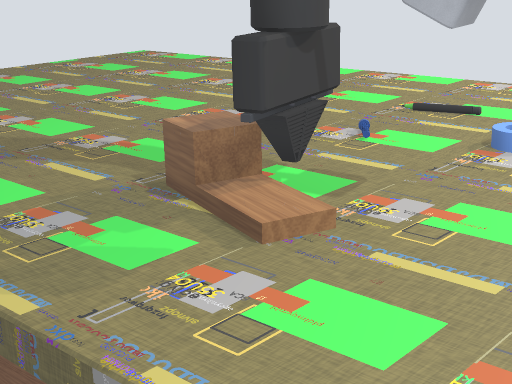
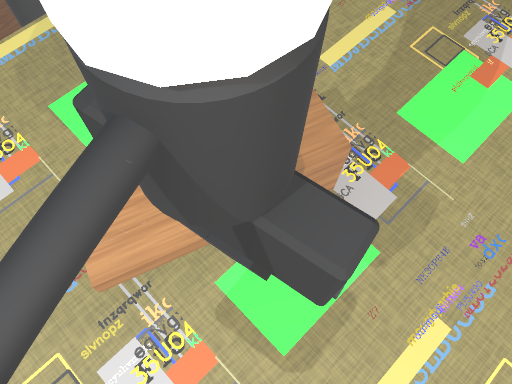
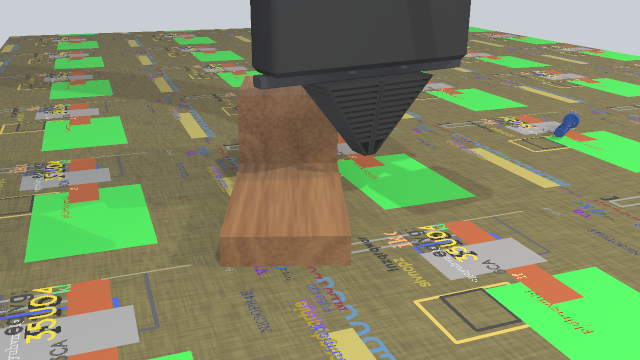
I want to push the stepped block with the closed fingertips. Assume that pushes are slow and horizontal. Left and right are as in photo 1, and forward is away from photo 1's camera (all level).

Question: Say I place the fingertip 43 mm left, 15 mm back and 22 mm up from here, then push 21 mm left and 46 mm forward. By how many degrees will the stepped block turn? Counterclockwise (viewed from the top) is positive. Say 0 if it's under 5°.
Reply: 0
